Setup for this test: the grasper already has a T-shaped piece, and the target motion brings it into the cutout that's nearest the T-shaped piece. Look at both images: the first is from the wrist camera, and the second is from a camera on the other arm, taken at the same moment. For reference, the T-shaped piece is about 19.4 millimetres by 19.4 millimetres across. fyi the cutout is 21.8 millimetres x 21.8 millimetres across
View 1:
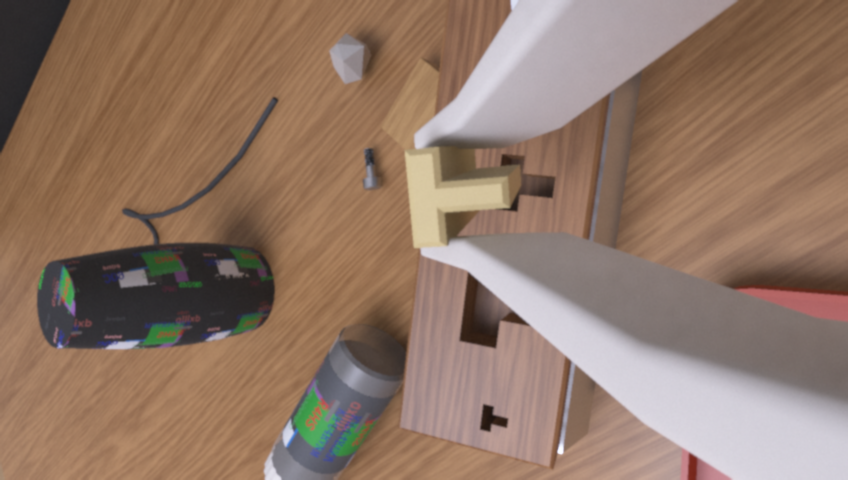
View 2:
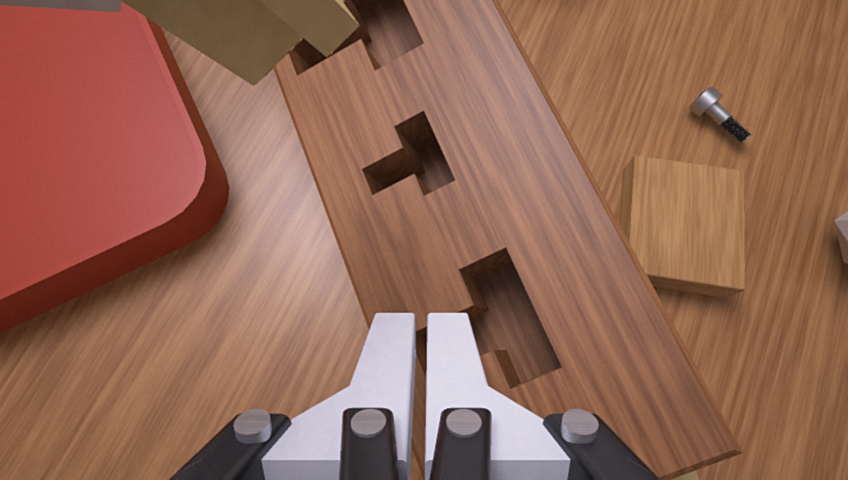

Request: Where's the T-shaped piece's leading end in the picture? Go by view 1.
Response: [487, 177]

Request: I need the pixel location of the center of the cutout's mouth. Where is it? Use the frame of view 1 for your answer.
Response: [525, 184]

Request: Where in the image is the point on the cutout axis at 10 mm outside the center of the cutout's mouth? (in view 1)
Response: [521, 183]

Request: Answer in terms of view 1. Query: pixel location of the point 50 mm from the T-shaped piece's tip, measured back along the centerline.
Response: [465, 191]

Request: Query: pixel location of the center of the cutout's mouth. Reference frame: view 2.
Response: [402, 163]

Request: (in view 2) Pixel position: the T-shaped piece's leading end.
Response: [294, 36]

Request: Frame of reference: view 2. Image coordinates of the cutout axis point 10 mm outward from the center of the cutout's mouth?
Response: [389, 150]

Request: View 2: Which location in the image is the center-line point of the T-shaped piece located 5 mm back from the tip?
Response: [272, 18]

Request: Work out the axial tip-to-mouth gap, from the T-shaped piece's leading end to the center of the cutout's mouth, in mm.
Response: 57.1 mm

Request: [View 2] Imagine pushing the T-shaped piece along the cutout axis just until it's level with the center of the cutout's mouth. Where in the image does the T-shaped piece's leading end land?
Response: [408, 157]

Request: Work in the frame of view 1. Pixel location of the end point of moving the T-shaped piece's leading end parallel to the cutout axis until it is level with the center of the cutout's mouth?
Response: [520, 186]

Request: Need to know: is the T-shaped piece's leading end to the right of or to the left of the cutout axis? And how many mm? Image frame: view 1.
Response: Left, 2.1 mm

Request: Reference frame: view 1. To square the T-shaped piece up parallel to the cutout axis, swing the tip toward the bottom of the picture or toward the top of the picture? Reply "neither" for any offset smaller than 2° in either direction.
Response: Down

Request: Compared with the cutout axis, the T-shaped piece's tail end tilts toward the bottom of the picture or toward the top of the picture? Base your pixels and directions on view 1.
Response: Down

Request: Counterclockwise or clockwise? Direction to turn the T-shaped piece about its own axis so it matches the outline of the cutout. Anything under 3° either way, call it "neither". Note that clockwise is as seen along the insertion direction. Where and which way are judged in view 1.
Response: Clockwise

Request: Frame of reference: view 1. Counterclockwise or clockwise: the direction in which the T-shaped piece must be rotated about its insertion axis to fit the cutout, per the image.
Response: clockwise

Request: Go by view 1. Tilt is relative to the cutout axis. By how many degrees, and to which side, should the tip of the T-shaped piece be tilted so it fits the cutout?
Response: 8° to the right

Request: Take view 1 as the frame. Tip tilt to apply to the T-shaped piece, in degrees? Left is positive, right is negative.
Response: -8°

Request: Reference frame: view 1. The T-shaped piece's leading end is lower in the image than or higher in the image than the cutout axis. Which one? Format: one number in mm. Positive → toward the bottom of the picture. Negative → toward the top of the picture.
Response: 0.6

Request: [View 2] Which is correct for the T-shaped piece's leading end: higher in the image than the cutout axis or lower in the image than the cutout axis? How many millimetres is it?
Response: Higher, 1.6 mm

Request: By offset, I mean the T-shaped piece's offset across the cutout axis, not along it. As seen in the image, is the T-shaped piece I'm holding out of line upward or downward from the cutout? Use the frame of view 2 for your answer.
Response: upward
